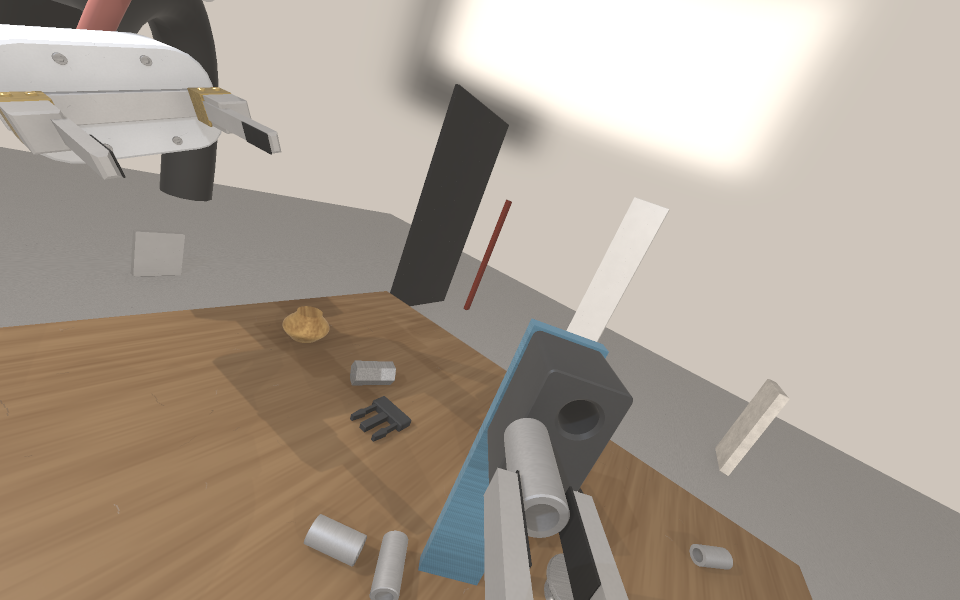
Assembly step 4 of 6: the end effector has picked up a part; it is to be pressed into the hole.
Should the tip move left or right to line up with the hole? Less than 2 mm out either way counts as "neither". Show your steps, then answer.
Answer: Tip at [526, 436], hole at [579, 420]
Gap along the axis ≈ 10.1 mm
Pushed straight in, it lands at [522, 417]
Its miss has a component of 54.0 px left
Scale that way ≈ 2.72 px/mm
Offset = 54.0 / 2.72 = 19.9 mm
Final answer: right
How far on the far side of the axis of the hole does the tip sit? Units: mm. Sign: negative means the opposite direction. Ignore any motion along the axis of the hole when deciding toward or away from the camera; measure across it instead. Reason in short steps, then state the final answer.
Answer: Tip at [526, 436], hole at [579, 420]
Gap along the axis ≈ 10.1 mm
Pushed straight in, it lands at [522, 417]
Its miss has a component of 17.1 px to the near side
Scale that way ≈ 2.24 px/mm
Offset = 17.1 / 2.24 = 7.6 mm
Final answer: -7.6
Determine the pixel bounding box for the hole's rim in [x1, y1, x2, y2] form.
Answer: [558, 402, 600, 437]
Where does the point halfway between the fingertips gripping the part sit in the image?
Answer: [536, 491]
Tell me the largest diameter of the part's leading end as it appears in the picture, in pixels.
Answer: 44
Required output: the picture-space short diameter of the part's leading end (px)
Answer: 36
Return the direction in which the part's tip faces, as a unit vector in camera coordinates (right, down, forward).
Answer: [0.00, -0.32, 0.95]
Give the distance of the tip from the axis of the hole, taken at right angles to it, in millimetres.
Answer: 21.3
